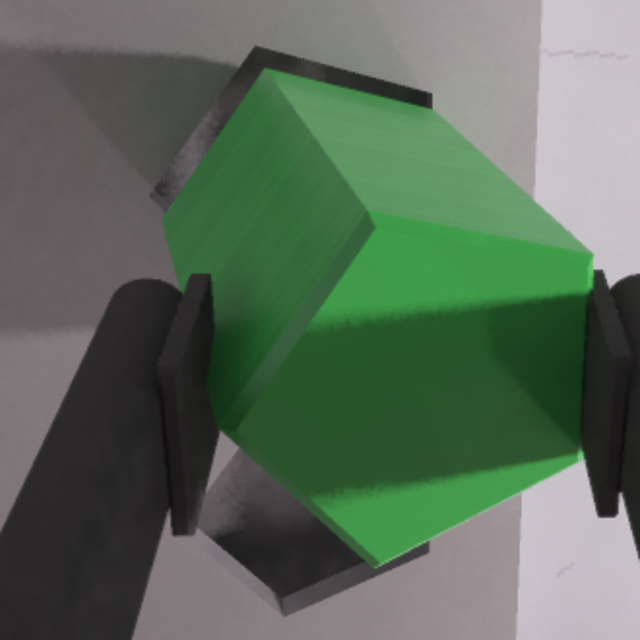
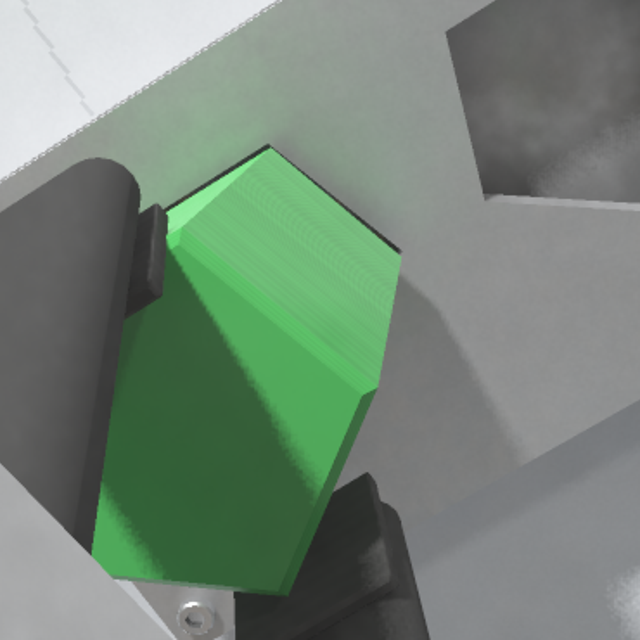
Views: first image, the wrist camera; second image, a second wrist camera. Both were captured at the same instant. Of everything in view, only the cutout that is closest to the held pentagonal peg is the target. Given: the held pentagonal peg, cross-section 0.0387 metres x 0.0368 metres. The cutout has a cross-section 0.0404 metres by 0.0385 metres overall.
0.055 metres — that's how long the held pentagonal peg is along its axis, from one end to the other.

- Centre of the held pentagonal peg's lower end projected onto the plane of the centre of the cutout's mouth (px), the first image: [313, 191]
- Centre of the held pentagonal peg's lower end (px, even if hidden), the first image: [316, 199]
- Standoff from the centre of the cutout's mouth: 3.1 mm
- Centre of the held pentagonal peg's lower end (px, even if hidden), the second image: [264, 286]

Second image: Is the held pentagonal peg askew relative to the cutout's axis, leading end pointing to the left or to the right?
Right

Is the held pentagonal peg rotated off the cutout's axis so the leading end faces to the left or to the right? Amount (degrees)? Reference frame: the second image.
Right, 5 degrees
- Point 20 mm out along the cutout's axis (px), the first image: [329, 242]

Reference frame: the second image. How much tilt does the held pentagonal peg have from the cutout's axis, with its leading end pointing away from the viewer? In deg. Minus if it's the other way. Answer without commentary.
+2

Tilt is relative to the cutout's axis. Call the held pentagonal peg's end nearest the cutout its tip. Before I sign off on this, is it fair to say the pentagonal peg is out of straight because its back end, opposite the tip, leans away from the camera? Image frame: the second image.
No
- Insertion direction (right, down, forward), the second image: [-0.01, -0.27, 0.96]
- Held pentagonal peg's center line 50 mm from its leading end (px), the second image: [184, 414]
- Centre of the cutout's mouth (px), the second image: [261, 285]
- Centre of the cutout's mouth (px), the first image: [310, 184]

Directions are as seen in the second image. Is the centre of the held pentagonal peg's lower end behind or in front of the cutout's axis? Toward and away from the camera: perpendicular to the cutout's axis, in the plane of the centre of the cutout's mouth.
In front

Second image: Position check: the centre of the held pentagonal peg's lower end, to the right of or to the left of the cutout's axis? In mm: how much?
Right, 0.4 mm
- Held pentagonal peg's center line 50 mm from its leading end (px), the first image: [422, 368]
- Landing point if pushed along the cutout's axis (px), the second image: [266, 279]
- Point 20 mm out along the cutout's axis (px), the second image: [248, 334]

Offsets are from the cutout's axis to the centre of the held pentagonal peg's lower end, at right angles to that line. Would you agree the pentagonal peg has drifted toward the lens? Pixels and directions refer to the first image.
No
